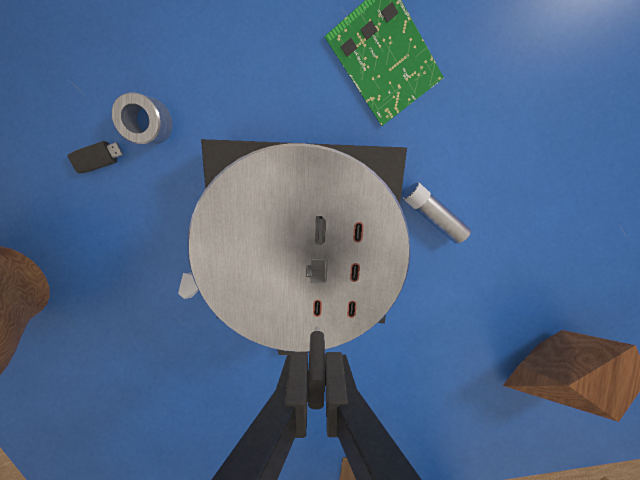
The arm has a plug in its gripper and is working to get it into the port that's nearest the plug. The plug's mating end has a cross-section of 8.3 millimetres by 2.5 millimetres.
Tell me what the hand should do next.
It's lined up and straight, so slide it straight in.

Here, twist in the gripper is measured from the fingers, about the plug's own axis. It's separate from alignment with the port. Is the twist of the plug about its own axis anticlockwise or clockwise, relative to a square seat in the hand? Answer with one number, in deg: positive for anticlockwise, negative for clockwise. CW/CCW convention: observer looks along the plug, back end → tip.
-3

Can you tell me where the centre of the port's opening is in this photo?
[317, 308]

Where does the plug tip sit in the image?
[317, 334]

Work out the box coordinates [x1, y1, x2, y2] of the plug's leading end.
[314, 326, 320, 341]

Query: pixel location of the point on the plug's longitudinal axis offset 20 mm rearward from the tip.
[316, 367]

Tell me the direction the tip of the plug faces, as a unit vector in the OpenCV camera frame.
[0.00, -0.31, 0.95]

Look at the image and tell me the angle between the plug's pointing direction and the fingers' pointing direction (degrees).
0

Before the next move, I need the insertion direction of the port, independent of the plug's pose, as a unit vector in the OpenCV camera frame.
[-0.01, -0.31, 0.95]

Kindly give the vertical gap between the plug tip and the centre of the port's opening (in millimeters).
21.1

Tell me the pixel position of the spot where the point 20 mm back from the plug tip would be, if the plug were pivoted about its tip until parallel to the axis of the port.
[316, 367]

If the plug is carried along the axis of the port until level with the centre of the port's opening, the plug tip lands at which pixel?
[317, 308]
